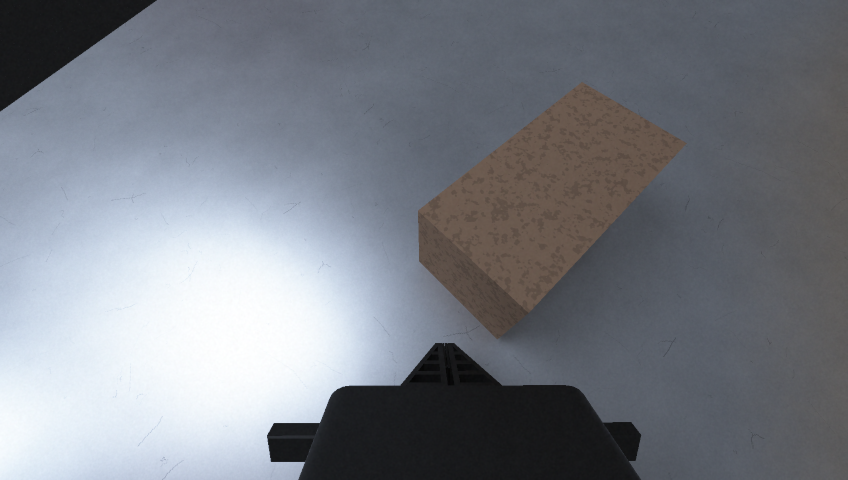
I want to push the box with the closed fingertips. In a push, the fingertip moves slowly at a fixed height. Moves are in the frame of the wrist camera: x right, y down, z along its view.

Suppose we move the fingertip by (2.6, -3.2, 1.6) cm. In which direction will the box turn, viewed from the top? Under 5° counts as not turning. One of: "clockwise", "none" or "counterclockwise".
none
